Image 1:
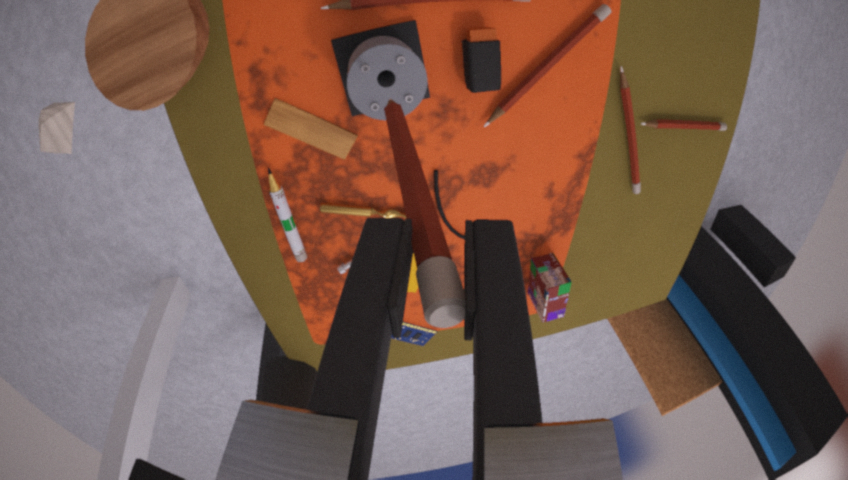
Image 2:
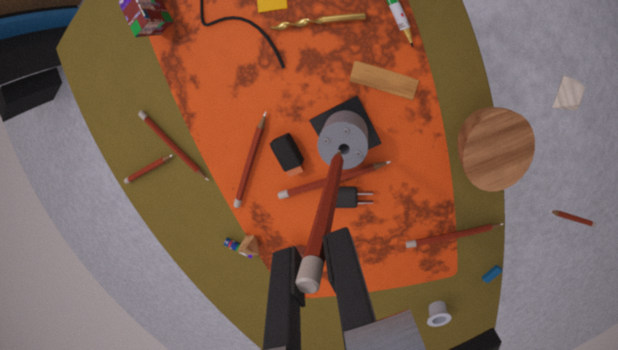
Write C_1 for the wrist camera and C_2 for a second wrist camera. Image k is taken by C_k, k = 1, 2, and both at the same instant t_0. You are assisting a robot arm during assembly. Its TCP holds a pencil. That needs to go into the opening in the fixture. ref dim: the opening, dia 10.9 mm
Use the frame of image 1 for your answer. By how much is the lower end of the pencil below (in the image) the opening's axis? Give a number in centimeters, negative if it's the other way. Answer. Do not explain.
0.70
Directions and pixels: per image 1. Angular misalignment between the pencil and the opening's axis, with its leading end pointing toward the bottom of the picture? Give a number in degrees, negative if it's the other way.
-1
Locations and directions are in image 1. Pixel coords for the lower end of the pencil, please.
(390, 99)
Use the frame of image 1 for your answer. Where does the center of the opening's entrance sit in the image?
(386, 78)
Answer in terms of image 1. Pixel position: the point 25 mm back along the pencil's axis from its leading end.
(394, 114)
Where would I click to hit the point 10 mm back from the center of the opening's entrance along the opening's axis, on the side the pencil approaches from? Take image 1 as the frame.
(387, 82)
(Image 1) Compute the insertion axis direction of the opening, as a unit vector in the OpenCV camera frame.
[-0.17, -0.62, 0.77]
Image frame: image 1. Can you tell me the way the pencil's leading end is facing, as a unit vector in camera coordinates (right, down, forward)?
[-0.16, -0.63, 0.76]
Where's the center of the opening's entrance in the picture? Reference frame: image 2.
(344, 149)
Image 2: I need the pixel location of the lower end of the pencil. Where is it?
(339, 150)
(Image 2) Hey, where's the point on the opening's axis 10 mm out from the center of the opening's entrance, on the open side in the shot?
(343, 153)
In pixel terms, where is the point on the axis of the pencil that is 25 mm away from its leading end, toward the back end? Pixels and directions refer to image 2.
(337, 162)
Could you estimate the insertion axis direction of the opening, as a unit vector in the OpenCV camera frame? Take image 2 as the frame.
[0.19, -0.46, 0.87]
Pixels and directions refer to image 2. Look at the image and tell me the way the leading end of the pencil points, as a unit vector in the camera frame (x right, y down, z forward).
[0.19, -0.44, 0.88]
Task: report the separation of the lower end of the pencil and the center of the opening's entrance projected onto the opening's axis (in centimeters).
2.01
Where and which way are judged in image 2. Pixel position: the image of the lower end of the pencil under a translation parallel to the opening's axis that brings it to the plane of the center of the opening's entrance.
(341, 142)
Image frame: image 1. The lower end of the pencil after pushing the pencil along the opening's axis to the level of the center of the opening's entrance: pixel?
(387, 90)
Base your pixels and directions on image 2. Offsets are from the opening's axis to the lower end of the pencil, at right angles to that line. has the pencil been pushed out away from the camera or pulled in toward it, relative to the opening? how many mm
pulled in toward the camera, 6.1 mm
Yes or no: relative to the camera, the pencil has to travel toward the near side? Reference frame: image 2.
No
